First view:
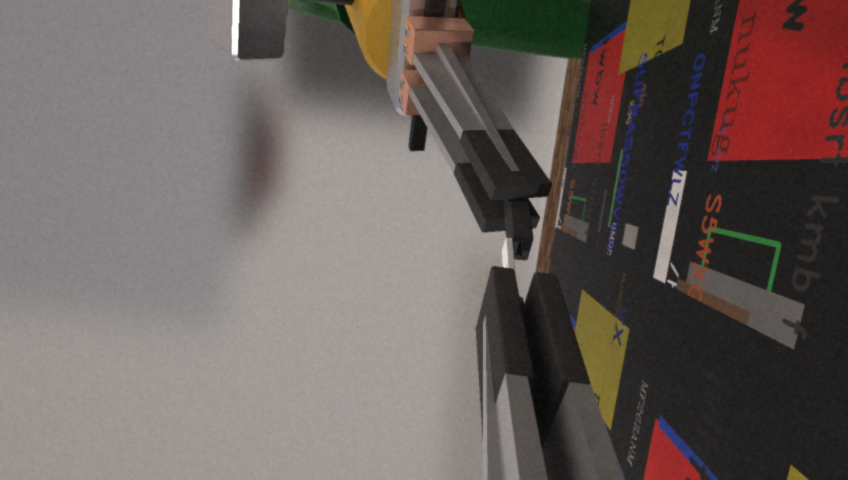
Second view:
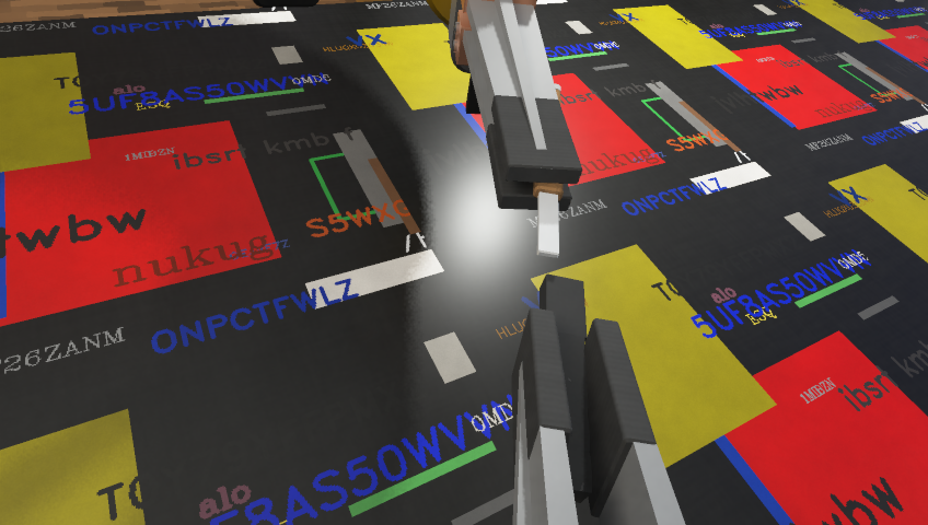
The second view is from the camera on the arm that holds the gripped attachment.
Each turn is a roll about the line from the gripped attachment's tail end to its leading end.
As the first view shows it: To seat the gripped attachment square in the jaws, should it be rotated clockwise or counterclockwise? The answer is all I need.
clockwise

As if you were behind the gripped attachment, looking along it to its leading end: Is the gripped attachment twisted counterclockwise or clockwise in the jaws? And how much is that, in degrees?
3° clockwise
